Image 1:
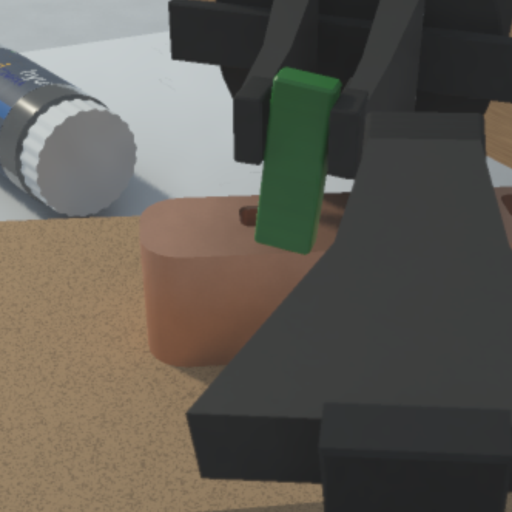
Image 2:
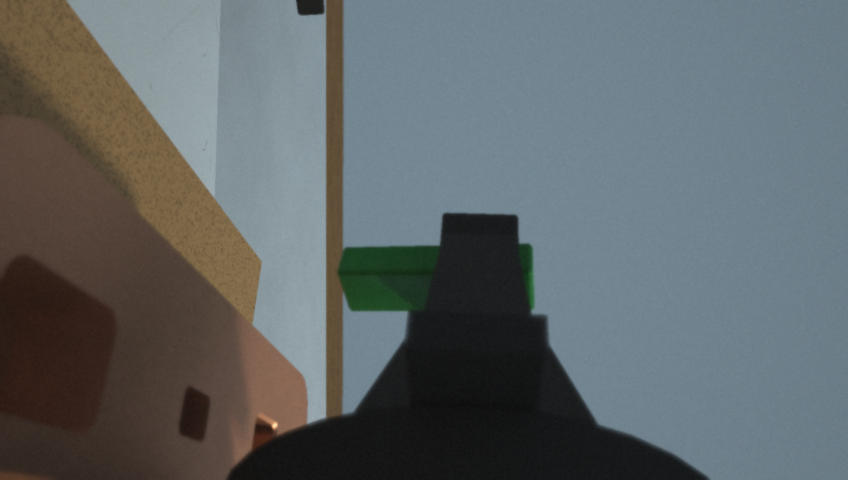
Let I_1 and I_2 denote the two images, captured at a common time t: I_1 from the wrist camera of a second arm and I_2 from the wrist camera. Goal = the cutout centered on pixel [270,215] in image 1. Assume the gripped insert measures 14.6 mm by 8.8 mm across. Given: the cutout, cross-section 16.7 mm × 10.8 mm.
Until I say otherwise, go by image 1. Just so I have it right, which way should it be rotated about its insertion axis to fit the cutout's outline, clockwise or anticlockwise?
Anticlockwise
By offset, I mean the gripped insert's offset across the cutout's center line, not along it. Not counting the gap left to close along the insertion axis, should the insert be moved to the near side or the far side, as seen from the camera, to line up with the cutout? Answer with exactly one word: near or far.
far
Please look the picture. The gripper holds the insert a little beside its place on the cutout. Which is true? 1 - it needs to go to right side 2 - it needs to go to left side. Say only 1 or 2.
2
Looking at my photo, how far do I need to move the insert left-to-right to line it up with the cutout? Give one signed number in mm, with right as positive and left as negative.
-4.1 mm
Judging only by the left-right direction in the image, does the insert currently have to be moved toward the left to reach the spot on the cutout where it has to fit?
Yes
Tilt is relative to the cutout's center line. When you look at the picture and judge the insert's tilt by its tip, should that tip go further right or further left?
The tip should go further right.
